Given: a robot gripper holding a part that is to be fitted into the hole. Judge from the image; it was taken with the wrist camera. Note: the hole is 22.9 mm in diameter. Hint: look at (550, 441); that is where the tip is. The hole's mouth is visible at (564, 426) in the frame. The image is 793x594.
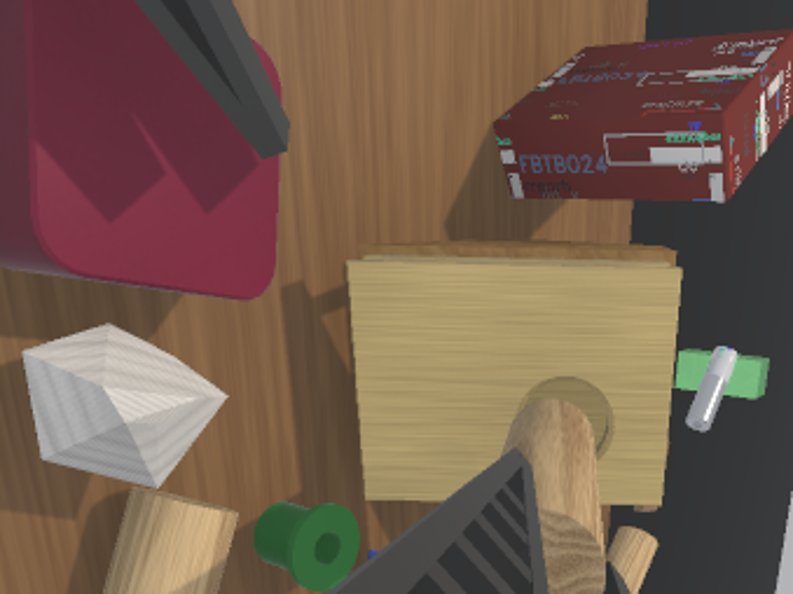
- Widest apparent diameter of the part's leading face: 86 px
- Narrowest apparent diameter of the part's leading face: 83 px
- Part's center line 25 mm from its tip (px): (547, 469)
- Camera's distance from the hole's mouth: 20.1 cm
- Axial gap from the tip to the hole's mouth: 5 mm
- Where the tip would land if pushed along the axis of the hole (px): (550, 436)

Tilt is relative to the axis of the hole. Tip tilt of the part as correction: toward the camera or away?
As correction, the tip should be tilted 2° toward the camera.

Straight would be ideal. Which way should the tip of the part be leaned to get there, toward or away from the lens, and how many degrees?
Toward the lens, 2°

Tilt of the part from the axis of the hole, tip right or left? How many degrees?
Right, 2 degrees
